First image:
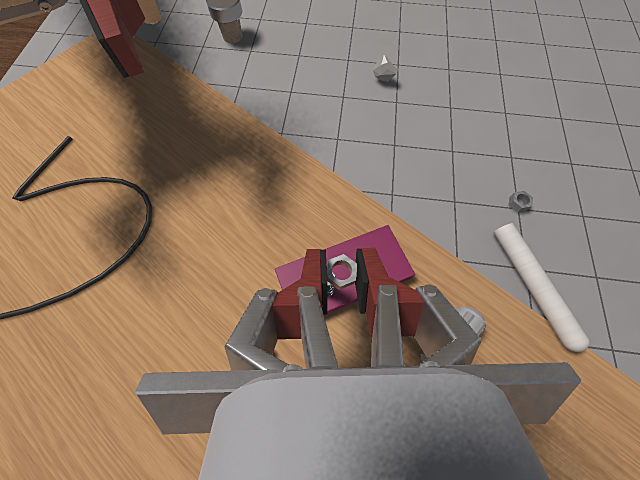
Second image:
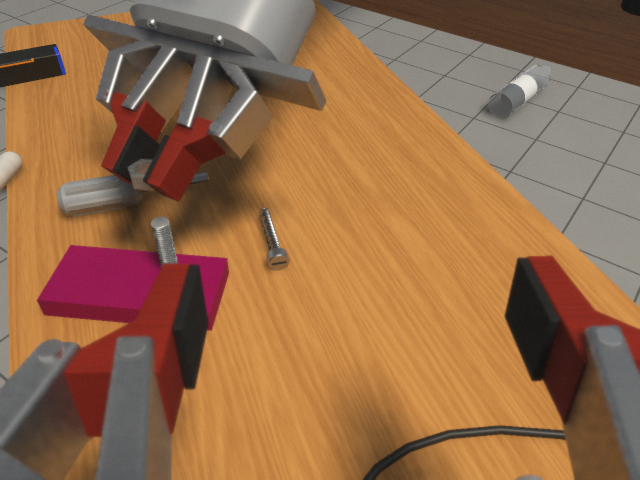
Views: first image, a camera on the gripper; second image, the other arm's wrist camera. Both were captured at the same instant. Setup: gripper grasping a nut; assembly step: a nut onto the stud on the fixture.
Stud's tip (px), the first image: (328, 278)
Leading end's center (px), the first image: (340, 274)
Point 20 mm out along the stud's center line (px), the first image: (329, 266)
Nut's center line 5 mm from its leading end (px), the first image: (341, 271)
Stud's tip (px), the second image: (159, 221)
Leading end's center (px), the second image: (147, 181)
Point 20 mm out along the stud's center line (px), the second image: (151, 186)
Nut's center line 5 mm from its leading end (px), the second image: (145, 171)
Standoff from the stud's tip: 18.8 mm
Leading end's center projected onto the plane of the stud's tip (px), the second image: (155, 214)
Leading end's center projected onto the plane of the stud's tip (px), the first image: (338, 284)
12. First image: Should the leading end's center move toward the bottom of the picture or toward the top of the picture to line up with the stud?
Up
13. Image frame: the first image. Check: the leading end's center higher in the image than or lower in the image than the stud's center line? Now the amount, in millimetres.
3.2 mm lower
